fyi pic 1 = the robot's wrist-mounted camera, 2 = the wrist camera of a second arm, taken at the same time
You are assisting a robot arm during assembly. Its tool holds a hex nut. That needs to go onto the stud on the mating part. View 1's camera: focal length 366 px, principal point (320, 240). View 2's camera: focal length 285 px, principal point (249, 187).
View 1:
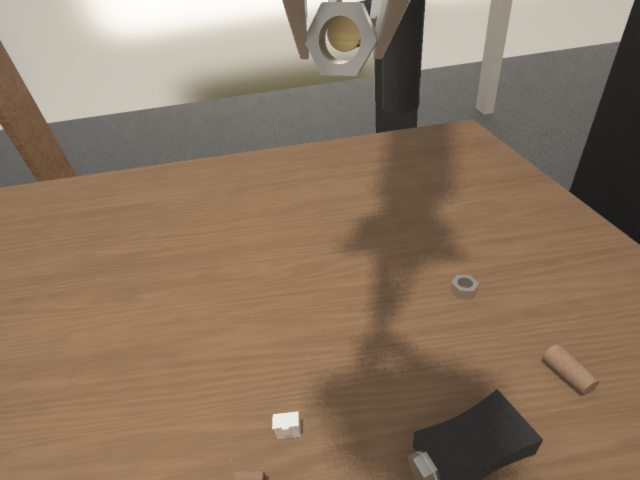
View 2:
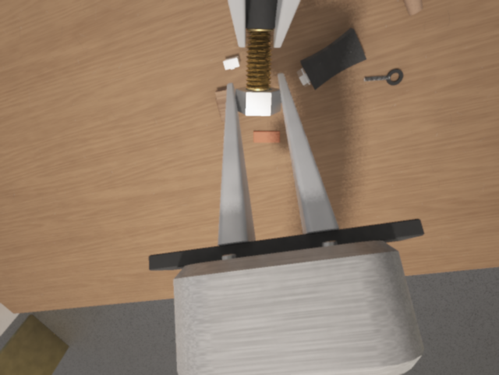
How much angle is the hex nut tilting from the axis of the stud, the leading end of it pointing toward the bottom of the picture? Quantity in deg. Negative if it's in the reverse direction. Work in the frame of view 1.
3.1

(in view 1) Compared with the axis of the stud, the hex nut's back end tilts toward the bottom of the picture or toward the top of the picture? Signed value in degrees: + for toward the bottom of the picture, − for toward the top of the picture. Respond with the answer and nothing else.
-3.1

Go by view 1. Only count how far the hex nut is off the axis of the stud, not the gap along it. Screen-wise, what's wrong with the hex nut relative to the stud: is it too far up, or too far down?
It's too far down on the screen.

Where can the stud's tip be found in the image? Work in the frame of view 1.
(344, 32)

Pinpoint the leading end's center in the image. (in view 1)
(344, 38)

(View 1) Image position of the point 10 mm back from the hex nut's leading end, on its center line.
(339, 40)

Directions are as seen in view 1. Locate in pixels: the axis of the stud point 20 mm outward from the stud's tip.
(333, 38)

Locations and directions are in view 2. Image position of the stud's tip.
(258, 88)

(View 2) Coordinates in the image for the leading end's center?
(258, 89)

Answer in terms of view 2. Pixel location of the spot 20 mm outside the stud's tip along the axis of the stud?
(257, 129)

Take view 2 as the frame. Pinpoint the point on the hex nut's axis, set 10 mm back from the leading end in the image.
(258, 110)

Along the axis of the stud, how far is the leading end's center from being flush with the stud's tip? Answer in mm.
1 mm

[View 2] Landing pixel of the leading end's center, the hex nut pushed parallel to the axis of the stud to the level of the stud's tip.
(258, 87)

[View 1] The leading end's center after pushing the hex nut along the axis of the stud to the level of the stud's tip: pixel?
(344, 38)

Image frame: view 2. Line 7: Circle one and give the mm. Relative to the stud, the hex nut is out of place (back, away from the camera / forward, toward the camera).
Back, away from the camera, 2 mm

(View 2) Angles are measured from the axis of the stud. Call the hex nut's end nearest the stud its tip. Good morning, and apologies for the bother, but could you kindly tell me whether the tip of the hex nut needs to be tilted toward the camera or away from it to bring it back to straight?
Toward
